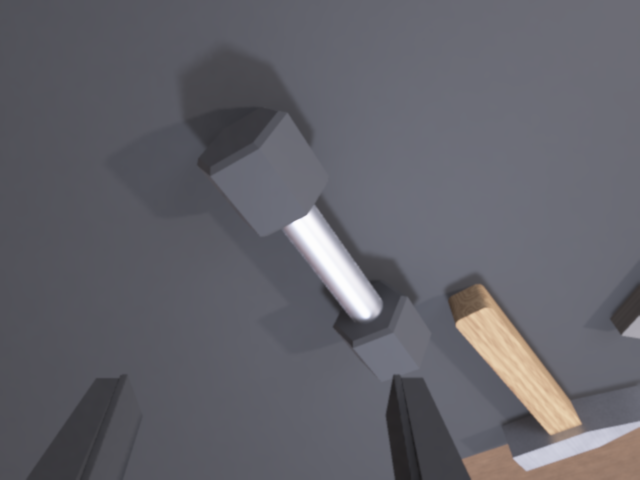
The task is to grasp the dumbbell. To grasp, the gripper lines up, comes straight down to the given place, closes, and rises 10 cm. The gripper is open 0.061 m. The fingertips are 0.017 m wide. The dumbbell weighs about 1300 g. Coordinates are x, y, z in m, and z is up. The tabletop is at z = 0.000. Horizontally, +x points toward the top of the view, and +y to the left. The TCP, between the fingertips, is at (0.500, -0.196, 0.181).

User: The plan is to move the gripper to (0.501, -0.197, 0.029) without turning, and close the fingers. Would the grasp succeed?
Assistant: No

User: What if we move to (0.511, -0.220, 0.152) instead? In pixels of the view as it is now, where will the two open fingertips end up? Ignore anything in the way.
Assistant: (244, 276) and (463, 277)

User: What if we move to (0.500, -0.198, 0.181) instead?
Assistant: (143, 395) and (395, 394)

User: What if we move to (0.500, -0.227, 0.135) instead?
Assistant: (275, 267) and (463, 268)
